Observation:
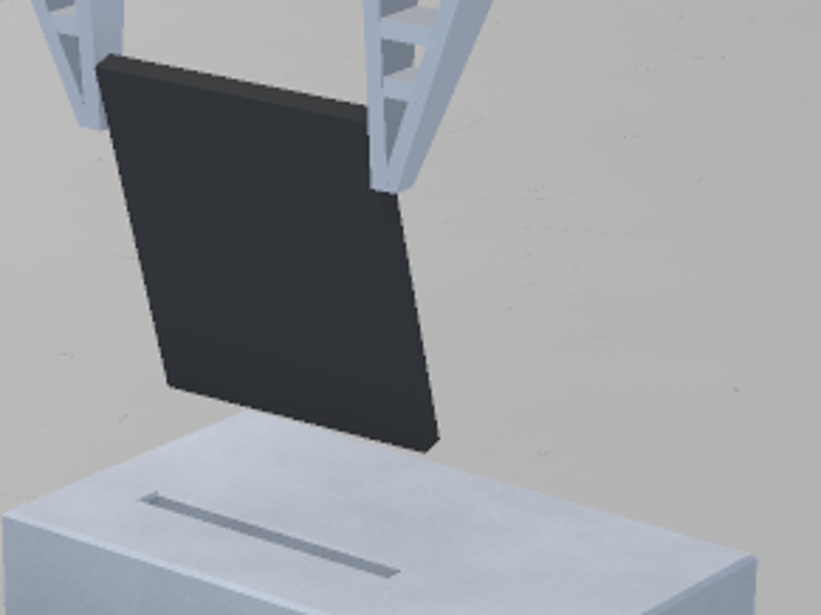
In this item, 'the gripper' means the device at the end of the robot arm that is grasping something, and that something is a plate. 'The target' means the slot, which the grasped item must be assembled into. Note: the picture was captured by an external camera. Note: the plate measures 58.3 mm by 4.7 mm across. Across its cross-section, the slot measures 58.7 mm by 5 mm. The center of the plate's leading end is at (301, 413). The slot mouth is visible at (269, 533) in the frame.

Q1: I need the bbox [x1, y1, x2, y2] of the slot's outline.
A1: [140, 492, 403, 576]
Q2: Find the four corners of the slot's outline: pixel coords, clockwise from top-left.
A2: (140, 499), (158, 492), (403, 568), (386, 576)
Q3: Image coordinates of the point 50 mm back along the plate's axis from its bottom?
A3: (254, 181)
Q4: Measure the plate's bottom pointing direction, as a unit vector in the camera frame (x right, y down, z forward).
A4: [0.15, 0.76, 0.63]
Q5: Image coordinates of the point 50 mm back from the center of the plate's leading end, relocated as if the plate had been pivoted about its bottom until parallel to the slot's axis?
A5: (302, 149)
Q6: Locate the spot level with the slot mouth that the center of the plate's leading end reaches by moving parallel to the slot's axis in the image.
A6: (300, 519)
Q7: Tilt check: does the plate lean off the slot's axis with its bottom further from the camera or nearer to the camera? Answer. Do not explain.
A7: further
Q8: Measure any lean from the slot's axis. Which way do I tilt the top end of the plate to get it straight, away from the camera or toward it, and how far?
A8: Away from the camera, 14 degrees
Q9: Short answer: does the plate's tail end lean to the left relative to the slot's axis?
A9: yes
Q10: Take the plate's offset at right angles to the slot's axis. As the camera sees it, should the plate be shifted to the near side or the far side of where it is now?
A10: the near side
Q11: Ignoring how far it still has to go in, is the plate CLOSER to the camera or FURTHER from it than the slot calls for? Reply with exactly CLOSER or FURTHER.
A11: FURTHER
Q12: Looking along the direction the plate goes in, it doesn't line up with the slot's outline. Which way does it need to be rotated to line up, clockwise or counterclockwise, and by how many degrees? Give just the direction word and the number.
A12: clockwise 3
